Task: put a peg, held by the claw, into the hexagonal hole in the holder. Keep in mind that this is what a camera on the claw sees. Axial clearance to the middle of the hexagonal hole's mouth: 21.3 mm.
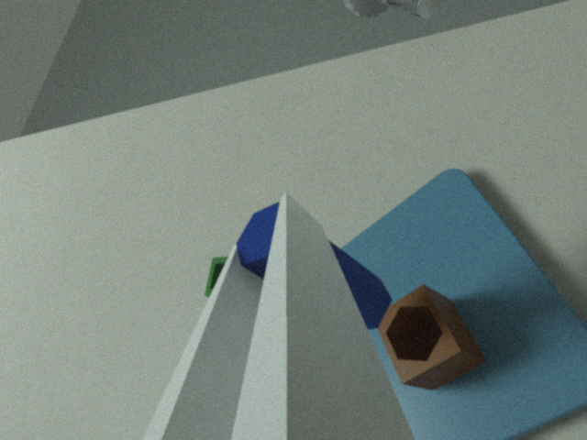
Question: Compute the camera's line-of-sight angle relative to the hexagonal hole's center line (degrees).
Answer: 28
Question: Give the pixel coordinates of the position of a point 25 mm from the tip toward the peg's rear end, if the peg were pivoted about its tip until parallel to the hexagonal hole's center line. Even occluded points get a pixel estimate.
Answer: [324, 287]
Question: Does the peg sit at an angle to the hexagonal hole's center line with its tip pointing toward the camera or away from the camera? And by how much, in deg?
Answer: 8° toward
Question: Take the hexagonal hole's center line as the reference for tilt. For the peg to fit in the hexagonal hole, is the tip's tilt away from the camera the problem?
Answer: No
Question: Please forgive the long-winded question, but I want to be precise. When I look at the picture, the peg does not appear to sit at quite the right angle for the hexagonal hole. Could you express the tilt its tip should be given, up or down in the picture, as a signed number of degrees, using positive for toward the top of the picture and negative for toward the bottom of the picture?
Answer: +8°
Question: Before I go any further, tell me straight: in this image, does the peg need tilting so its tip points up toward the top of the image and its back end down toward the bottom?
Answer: Yes
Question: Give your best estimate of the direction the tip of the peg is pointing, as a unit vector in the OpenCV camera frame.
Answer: [0.68, 0.49, 0.54]
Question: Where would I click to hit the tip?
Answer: [366, 305]
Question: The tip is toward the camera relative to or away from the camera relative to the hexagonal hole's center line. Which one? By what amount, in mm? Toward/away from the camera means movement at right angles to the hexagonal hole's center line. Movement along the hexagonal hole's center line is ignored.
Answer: 8.9 mm away
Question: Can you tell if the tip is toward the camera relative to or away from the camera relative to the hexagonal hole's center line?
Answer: Away
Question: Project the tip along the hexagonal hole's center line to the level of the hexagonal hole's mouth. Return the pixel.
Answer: [395, 317]
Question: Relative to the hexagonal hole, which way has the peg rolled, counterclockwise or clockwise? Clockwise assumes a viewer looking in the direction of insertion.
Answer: Counterclockwise
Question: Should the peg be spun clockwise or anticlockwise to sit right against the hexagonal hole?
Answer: clockwise
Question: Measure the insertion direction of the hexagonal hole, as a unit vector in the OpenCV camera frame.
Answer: [0.66, 0.34, 0.67]
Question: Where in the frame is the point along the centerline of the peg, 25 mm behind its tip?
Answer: [321, 274]
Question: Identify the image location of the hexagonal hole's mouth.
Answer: [412, 332]
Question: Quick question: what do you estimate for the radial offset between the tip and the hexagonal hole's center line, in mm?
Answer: 9.4
